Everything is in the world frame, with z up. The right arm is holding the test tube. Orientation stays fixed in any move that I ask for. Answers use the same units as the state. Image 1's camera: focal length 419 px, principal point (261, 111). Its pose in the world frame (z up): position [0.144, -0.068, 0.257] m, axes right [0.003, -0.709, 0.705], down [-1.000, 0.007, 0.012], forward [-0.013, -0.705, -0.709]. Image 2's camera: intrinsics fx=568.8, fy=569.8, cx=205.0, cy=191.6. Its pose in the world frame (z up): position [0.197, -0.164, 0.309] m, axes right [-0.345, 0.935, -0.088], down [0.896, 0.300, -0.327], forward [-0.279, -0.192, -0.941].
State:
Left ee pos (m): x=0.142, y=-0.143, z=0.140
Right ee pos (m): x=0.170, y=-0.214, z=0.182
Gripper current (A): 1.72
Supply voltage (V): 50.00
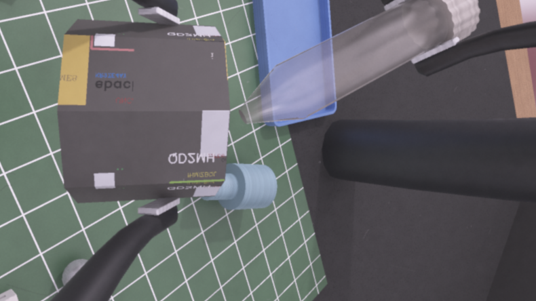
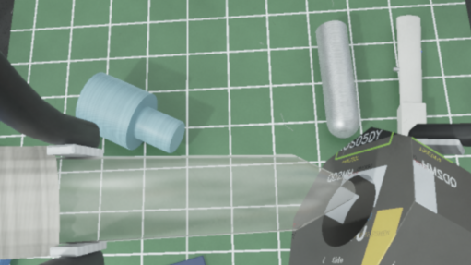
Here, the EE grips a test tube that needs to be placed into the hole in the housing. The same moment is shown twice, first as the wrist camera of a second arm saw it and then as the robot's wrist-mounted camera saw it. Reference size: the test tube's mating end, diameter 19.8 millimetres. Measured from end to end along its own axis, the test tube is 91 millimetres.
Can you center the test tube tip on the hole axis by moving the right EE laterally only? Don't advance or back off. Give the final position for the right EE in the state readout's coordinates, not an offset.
x=0.172, y=-0.219, z=0.174
